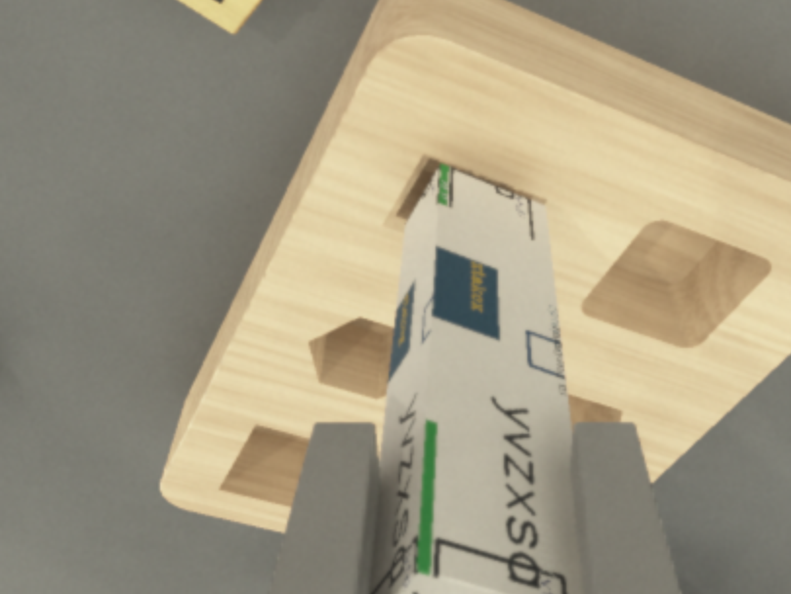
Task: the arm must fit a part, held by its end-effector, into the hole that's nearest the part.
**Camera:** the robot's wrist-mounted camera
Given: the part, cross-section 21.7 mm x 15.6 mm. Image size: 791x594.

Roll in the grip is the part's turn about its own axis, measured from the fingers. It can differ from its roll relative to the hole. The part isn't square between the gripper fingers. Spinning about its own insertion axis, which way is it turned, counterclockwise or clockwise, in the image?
clockwise
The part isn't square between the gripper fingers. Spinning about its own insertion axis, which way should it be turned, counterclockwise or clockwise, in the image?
counterclockwise
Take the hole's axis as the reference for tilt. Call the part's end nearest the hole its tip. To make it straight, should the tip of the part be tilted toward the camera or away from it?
The tip should be tilted 4° toward the camera.
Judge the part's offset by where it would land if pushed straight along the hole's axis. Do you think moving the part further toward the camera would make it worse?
Yes
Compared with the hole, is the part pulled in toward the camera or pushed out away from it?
Pulled in
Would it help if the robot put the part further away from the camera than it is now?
Yes
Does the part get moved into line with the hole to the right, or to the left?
left
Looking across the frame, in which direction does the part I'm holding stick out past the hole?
To the right.
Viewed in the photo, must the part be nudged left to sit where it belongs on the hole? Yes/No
Yes
